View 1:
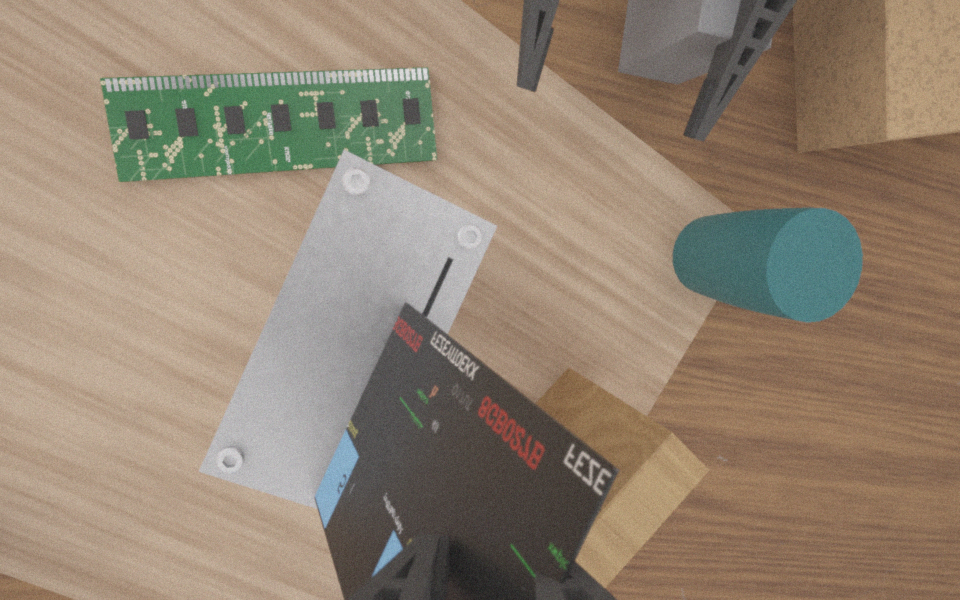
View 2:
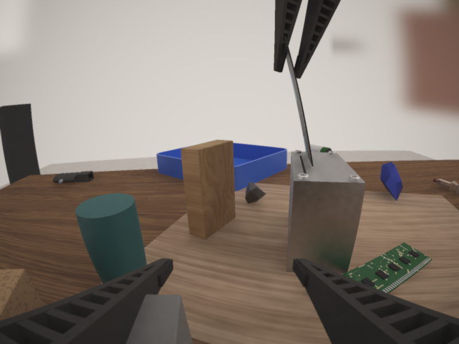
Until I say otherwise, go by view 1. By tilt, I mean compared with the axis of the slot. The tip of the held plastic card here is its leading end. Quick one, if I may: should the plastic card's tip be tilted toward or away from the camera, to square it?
Away
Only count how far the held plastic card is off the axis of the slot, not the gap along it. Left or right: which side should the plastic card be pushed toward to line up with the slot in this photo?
right
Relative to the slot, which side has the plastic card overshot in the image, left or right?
Left
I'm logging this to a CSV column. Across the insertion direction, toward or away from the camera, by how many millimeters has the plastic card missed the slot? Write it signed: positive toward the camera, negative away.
-6.8
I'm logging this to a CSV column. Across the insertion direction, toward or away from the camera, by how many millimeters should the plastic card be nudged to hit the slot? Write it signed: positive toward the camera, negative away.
6.8
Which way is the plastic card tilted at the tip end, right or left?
Left
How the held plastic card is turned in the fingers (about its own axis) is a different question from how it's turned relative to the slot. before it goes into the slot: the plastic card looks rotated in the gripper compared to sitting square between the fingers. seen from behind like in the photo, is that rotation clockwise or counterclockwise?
clockwise
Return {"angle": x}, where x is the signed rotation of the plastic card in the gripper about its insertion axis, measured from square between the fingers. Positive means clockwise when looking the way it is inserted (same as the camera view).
{"angle": 28}
